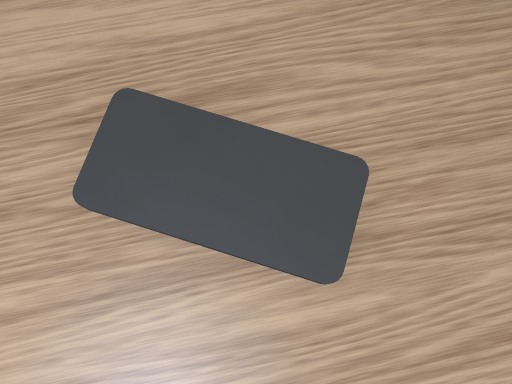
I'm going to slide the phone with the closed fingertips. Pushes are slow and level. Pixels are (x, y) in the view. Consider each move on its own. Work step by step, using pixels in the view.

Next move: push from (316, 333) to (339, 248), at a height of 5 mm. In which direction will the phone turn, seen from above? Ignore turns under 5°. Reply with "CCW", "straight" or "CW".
Center of mass: (223, 183)
Looking along the push, its line passes 73 mm right of the center of mass.
Pushing on the right turns it counterclockwise.
Answer: CCW

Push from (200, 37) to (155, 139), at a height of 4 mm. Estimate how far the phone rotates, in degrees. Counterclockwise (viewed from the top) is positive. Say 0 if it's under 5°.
Center of mass: (223, 183)
Looking along the push, its line passes 47 mm right of the center of mass.
Pushing on the right turns it counterclockwise.
Answer: 16
